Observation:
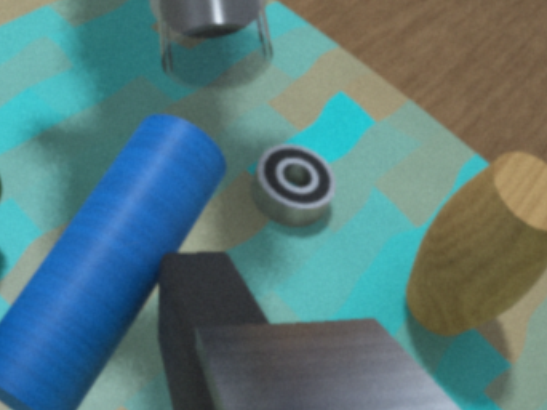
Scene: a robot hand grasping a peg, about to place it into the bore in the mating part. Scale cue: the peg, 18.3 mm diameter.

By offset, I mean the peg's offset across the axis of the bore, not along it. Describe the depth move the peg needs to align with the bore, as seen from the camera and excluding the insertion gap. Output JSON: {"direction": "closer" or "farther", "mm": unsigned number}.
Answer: {"direction": "closer", "mm": 5.8}
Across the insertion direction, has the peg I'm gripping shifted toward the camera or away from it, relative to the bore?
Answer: It has shifted away from the camera.
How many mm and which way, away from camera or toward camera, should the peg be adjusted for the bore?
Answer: 5.8 mm toward the camera.
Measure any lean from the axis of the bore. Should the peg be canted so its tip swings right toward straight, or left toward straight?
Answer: Left
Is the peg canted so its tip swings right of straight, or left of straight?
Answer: Right
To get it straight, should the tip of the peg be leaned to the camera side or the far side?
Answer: Lean it 8° to the camera side.
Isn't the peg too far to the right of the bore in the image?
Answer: No
